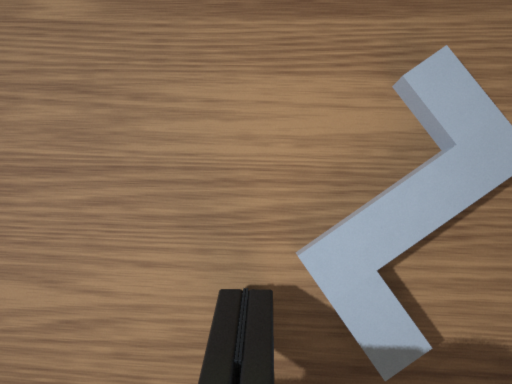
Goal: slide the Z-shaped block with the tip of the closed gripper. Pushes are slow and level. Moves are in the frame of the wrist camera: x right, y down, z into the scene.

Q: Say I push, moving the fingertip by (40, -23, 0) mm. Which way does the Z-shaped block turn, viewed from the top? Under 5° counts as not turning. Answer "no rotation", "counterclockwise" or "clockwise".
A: no rotation

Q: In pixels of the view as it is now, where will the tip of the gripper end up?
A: (343, 250)

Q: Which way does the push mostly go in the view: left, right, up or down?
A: right

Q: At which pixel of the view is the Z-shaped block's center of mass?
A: (410, 207)

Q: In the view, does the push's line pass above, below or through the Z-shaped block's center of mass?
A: Through it
